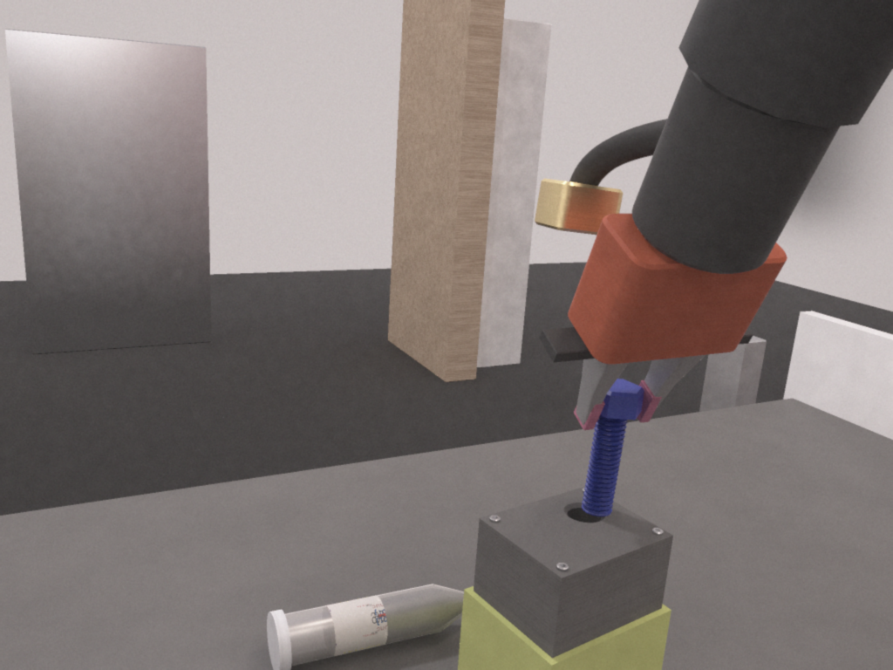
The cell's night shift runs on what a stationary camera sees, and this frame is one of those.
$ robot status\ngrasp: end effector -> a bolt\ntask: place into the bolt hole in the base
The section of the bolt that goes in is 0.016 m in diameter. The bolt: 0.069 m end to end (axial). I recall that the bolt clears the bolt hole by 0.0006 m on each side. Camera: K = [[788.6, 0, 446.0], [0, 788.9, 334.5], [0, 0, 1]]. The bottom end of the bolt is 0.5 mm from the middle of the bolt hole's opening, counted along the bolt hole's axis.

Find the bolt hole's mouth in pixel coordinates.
(584, 512)
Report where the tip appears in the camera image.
(596, 509)
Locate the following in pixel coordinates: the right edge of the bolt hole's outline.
(601, 515)
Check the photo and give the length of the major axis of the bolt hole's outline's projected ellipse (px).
34
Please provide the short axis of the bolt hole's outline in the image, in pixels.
16
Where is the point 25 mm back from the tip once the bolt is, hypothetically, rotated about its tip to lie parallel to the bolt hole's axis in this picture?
(602, 465)
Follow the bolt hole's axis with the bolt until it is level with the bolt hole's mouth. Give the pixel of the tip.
(596, 510)
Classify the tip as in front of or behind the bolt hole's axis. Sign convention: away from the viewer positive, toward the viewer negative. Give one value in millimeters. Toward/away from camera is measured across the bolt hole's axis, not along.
4.2
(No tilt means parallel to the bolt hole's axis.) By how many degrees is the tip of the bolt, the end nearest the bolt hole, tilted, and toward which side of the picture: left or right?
2° to the left
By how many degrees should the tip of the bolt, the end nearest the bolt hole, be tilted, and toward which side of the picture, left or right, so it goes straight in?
2° to the right
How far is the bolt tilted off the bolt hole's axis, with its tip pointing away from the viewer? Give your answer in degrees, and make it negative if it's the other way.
-1
